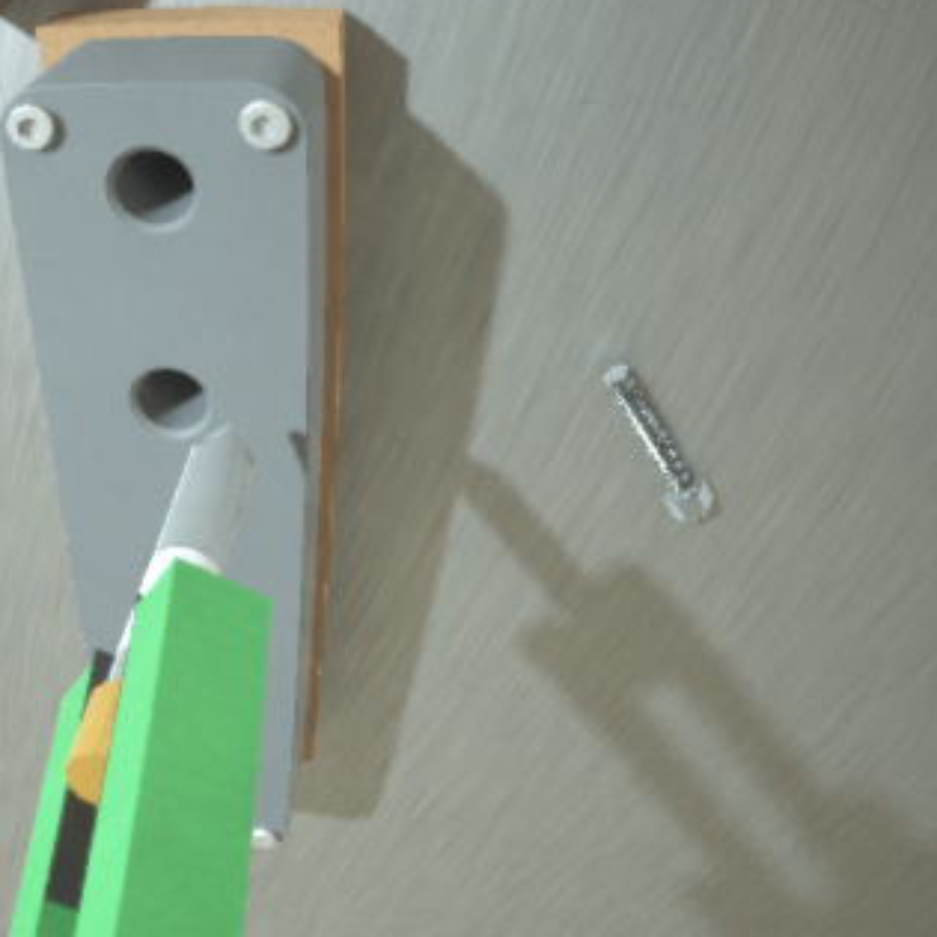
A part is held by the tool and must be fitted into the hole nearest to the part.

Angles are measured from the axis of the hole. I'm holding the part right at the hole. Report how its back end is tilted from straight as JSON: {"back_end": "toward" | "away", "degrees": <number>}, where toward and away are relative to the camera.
{"back_end": "away", "degrees": 2}
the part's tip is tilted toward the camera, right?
yes
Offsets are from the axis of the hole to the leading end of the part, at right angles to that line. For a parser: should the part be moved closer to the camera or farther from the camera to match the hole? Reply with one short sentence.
It should be moved farther from the camera.
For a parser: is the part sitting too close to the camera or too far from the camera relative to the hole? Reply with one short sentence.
It is too close to the camera.
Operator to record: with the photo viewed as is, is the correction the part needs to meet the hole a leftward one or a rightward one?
Leftward
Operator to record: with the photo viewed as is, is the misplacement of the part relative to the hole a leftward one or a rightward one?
Rightward
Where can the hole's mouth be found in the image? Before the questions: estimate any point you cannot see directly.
(170, 403)
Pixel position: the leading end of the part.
(232, 429)
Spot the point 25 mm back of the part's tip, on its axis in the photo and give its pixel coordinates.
(194, 546)
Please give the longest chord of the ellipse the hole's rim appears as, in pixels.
73 px
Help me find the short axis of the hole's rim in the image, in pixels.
59 px
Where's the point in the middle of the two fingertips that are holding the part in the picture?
(160, 641)
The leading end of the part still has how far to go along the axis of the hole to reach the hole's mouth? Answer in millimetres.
10.5 mm
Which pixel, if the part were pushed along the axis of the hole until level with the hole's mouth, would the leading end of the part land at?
(243, 390)
